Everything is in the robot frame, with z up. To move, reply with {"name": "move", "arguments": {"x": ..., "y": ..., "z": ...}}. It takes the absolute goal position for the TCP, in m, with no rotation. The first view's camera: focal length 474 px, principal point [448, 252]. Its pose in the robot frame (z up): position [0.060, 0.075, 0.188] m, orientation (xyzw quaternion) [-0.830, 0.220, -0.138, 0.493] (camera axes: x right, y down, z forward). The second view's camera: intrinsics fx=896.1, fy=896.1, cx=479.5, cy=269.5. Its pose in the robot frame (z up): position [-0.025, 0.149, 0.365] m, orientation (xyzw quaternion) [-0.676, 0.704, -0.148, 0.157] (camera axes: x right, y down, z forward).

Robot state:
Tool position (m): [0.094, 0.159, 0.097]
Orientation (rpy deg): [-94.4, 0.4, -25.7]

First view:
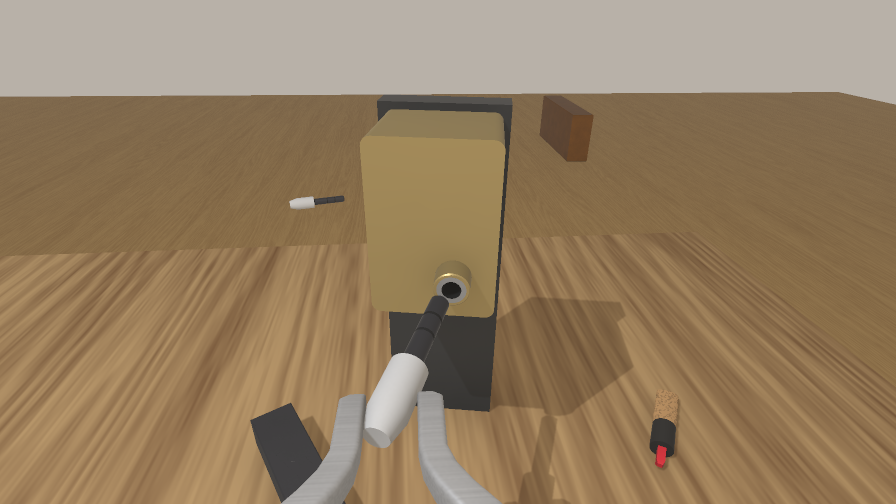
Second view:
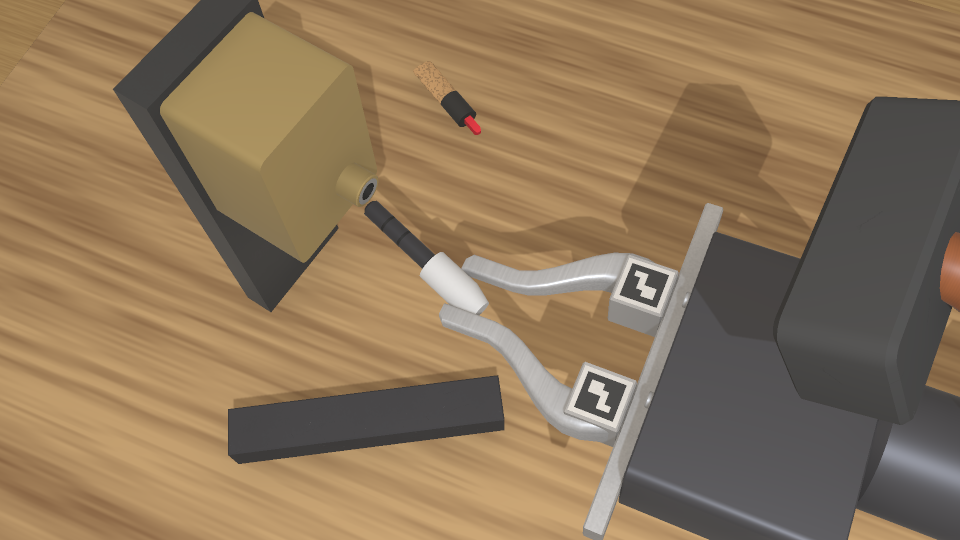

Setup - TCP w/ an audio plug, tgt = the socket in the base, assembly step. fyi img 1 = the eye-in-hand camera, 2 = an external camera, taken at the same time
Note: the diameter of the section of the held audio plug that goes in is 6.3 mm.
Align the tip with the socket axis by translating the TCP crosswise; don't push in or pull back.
{"name": "move", "arguments": {"x": 0.097, "y": 0.157, "z": 0.100}}
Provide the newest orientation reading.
[-94.4, 0.4, -25.7]
